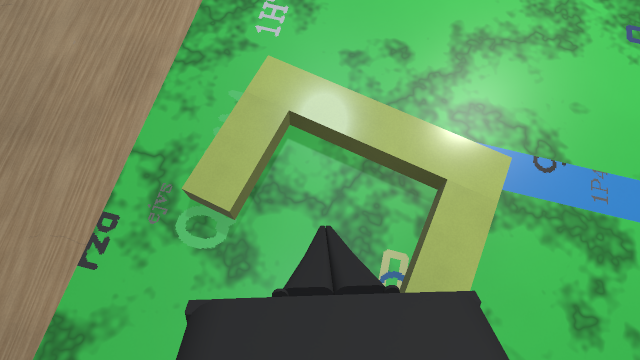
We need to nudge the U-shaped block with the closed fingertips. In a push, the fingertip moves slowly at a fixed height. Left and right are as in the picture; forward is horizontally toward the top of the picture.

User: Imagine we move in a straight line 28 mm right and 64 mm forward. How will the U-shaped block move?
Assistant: It slides along with almost no turn.
